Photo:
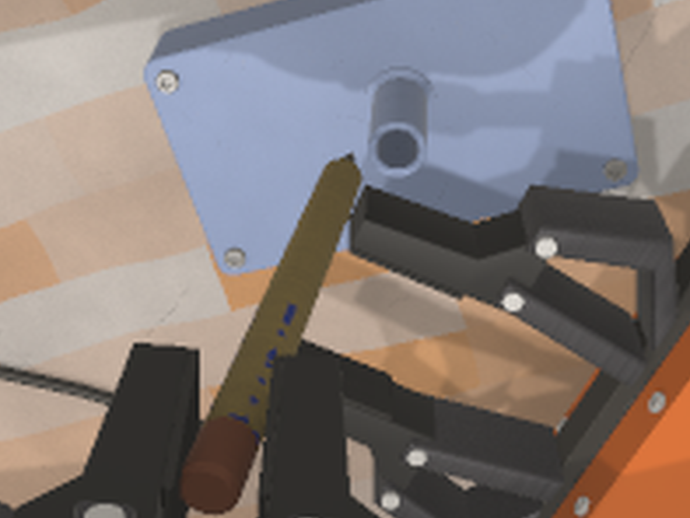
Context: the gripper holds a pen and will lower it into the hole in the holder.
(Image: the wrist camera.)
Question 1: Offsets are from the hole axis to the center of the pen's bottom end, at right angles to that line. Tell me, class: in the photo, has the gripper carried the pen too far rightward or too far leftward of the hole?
It has carried it too far leftward.

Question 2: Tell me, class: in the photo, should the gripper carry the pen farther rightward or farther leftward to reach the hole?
It should carry it farther rightward.

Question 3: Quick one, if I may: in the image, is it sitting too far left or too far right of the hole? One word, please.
left

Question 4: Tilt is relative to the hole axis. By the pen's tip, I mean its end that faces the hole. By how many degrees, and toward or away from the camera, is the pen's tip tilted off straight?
4 degrees, away from the camera.

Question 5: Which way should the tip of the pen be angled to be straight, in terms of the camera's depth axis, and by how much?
Toward the camera, 4°

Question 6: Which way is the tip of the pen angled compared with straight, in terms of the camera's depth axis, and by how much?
Away from the camera, 4°

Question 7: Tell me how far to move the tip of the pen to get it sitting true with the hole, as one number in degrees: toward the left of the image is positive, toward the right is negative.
6°
